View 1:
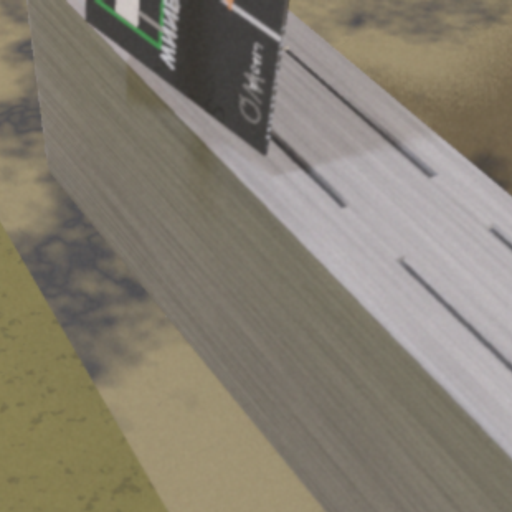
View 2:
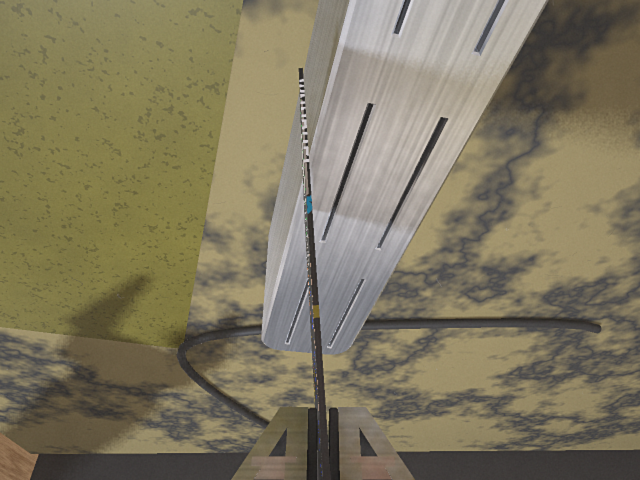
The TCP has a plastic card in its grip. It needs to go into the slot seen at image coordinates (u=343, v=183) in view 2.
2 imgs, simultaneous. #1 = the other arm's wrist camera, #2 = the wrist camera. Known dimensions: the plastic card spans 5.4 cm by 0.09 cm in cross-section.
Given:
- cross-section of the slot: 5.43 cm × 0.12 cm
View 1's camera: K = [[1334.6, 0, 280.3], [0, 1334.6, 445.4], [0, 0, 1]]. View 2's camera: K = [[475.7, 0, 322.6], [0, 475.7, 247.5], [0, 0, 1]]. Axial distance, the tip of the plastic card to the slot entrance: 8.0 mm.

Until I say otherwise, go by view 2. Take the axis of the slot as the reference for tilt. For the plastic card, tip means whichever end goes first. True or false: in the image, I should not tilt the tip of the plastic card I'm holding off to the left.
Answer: True
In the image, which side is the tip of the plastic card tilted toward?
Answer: Left
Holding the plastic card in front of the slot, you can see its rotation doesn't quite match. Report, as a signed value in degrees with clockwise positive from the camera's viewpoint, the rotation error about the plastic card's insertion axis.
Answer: -13 degrees
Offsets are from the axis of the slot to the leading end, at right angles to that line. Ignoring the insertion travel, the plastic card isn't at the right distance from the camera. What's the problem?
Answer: It's too close to the camera.
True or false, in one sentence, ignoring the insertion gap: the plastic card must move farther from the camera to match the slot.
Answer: True, it must move farther from the camera.
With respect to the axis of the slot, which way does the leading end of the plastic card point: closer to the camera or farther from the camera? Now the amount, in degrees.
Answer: 6 degrees closer
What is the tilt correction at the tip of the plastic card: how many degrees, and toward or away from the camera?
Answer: 6° away from the camera
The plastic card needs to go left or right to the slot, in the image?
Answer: Right
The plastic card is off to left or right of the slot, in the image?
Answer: Left
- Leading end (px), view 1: [172, 85]
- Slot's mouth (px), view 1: [271, 134]
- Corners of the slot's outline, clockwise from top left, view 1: [205, 74], [210, 72], [344, 201], [339, 203]
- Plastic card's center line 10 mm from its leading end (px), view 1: [175, 40]
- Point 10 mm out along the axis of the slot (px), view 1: [271, 89]
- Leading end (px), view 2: [303, 158]
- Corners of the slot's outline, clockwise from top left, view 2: [367, 108], [372, 109], [325, 239], [322, 239]
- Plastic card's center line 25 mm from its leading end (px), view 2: [308, 237]
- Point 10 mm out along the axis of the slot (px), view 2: [345, 207]
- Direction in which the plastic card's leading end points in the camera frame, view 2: [-0.07, -0.83, 0.55]
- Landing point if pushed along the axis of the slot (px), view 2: [304, 138]
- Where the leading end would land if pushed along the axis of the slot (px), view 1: [173, 121]
